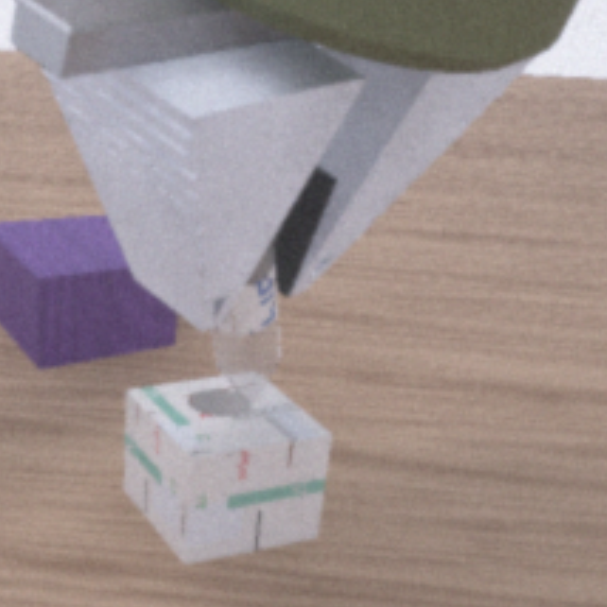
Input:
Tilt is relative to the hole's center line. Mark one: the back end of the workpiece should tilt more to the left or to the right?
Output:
right

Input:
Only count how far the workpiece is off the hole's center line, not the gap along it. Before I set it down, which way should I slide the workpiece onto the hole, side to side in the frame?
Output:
Left

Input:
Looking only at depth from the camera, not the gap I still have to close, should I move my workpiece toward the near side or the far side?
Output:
Toward the far side.

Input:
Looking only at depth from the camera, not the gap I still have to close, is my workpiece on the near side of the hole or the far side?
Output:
It's on the near side.

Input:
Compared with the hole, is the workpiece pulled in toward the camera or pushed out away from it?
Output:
Pulled in

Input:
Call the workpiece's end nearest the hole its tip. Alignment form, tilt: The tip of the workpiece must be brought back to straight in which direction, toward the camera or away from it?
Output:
The tip must be brought back 20° toward the camera.

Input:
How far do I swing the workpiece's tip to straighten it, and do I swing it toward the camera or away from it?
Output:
20°, toward the camera

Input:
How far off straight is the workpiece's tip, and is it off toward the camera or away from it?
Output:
20°, away from the camera
